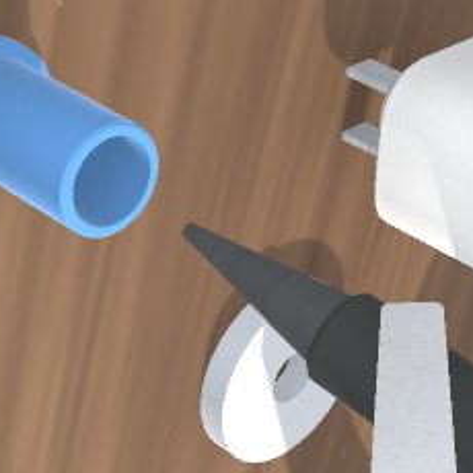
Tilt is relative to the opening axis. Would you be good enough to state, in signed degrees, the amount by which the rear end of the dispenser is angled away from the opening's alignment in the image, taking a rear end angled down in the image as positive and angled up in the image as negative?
+4°

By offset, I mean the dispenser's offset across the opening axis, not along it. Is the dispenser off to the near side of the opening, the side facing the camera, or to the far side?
far

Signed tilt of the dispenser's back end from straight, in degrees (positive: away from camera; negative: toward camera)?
+12°

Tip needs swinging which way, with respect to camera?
Away from the camera.

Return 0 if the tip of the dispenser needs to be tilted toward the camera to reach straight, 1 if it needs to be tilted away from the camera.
1
